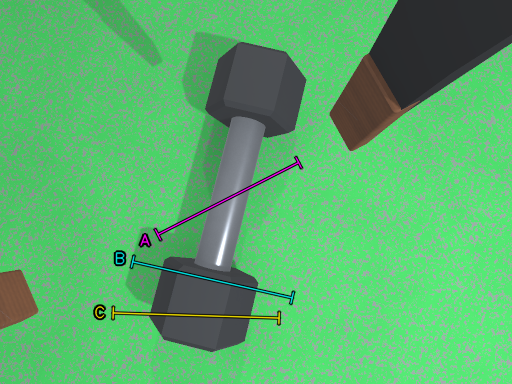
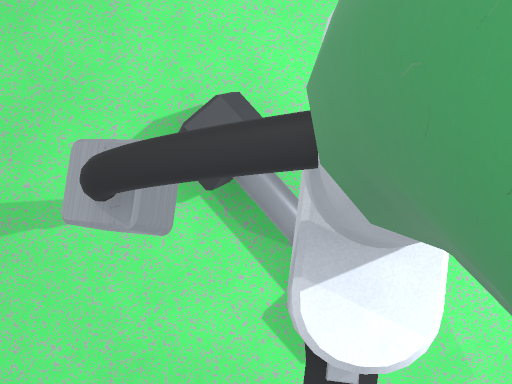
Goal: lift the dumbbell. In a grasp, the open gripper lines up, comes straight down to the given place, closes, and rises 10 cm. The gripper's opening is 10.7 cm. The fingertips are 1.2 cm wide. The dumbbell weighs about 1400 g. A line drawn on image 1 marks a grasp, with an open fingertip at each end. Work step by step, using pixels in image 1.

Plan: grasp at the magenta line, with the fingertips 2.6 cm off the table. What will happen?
Open fingertips: (157, 234) and (298, 162)
Way in: clear.
The fingers overlap it by 1.4 cm from their tips.
They meet a corner or a slope.
That's too steep for friction to hold.
Answer: It slips out of the fingers as they lift.
